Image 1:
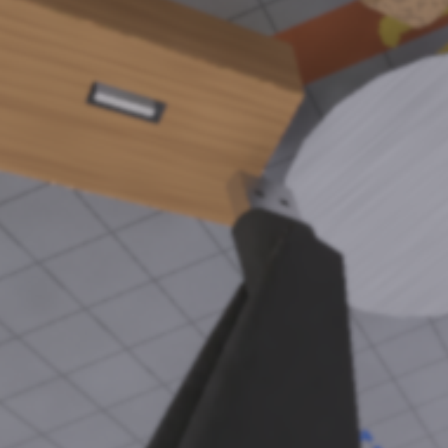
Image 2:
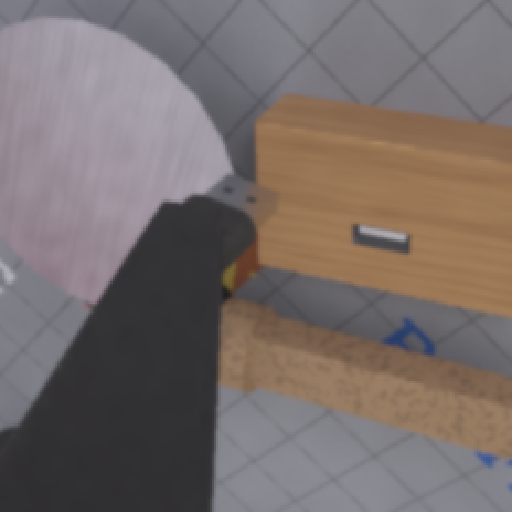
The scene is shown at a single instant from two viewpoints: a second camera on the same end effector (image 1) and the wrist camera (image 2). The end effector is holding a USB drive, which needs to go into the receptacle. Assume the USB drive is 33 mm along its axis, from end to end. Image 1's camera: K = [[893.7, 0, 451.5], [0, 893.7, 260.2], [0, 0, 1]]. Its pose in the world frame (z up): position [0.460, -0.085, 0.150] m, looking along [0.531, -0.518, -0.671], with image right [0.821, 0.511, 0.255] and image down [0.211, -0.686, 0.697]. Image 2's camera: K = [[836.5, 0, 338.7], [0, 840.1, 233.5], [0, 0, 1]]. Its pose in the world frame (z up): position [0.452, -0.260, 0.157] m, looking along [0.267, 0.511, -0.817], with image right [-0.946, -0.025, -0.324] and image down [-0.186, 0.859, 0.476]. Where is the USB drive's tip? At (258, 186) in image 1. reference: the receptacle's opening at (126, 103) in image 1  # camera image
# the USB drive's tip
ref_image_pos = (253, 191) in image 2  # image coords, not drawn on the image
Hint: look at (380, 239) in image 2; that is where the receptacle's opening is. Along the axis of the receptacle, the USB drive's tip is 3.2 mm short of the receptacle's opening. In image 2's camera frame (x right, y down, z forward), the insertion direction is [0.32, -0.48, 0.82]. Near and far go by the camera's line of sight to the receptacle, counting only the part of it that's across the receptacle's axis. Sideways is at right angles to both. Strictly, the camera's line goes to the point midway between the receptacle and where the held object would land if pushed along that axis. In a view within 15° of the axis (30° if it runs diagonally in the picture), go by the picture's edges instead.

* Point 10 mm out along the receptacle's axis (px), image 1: (127, 139)
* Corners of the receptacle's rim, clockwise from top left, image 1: (93, 80), (168, 103), (158, 125), (84, 103)
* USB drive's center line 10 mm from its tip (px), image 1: (270, 222)
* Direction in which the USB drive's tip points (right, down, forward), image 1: [-0.35, -0.69, 0.63]
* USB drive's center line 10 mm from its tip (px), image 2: (227, 214)
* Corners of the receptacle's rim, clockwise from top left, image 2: (352, 223), (411, 234), (409, 255), (351, 243)
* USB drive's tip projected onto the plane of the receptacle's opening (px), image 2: (259, 184)
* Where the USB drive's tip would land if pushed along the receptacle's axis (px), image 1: (256, 176)
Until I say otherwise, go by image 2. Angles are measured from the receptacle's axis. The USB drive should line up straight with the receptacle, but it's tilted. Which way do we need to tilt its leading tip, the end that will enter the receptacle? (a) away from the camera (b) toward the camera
a
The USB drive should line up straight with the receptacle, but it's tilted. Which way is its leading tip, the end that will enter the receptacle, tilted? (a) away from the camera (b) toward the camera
b
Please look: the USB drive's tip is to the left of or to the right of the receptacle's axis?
Left
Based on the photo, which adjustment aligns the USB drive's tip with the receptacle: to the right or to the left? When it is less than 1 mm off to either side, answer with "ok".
Right
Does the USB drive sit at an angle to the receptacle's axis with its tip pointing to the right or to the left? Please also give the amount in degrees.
4 degrees right
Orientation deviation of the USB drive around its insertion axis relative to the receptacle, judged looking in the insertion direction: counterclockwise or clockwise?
clockwise
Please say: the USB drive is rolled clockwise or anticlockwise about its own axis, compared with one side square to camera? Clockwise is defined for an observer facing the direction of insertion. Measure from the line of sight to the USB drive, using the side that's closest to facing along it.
Anticlockwise
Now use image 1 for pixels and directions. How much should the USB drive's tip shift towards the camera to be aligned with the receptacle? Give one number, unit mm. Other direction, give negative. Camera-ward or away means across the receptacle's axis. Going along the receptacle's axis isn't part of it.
18
